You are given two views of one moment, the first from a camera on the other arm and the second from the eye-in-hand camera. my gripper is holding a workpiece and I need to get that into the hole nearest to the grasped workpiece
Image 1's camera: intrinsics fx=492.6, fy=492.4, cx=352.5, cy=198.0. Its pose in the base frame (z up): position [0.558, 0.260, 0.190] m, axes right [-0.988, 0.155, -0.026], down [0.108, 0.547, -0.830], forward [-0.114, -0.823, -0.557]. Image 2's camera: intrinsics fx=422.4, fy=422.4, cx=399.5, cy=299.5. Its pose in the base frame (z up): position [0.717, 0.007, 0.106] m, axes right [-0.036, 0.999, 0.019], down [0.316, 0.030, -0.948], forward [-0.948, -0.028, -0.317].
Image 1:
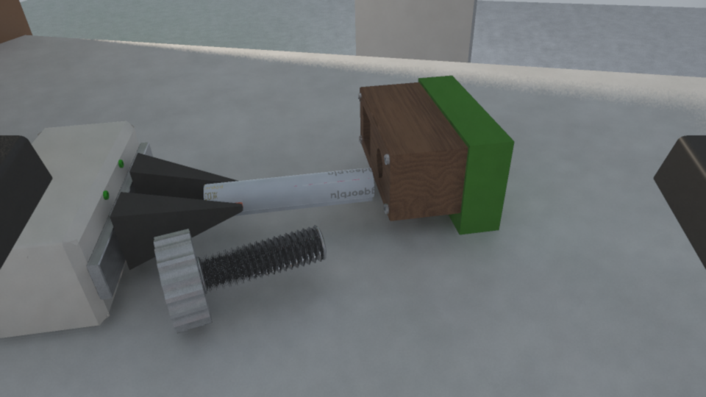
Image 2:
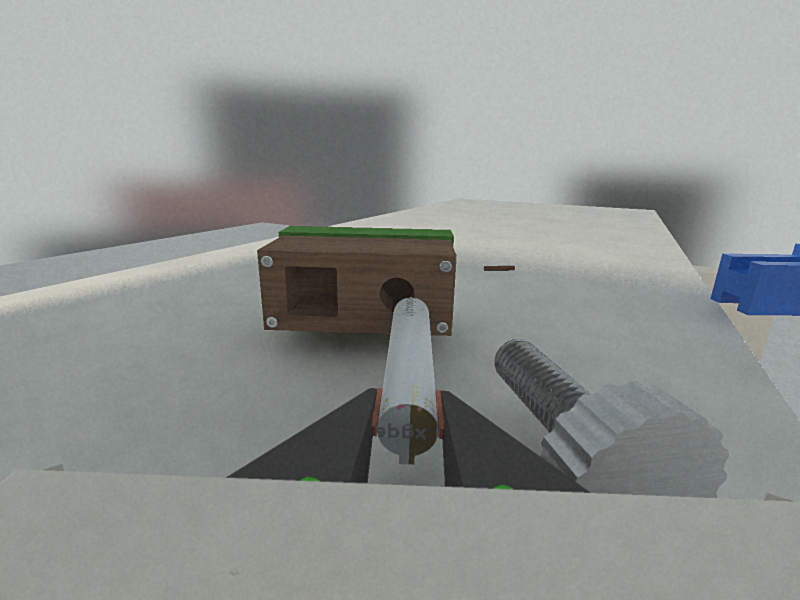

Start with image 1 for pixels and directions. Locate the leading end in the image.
(371, 182)
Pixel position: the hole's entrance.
(379, 163)
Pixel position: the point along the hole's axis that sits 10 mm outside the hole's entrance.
(363, 164)
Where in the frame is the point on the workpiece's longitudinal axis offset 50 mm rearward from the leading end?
(290, 191)
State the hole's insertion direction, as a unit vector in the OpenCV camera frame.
[0.99, -0.11, 0.11]
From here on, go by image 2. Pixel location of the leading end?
(411, 314)
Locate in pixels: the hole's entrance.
(397, 294)
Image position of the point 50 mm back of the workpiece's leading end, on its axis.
(409, 357)
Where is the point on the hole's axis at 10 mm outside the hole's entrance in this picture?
(396, 300)
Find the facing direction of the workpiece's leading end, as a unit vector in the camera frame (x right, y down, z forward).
[0.04, -0.32, 0.95]
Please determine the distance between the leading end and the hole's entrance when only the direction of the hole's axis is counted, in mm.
7 mm
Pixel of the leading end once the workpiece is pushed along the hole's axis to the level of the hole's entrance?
(411, 310)
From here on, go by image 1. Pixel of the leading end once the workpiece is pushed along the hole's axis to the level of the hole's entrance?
(382, 181)
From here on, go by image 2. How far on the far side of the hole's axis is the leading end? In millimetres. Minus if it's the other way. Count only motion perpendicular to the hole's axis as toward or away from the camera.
8
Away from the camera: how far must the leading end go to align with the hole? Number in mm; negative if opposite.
-8
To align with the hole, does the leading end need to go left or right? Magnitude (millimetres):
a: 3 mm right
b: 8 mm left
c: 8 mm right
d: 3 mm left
b
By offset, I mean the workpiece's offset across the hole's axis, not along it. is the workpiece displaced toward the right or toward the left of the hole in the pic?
toward the right
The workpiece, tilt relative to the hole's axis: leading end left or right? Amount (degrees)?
0.0 degrees
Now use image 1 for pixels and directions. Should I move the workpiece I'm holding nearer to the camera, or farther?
I should move it farther.
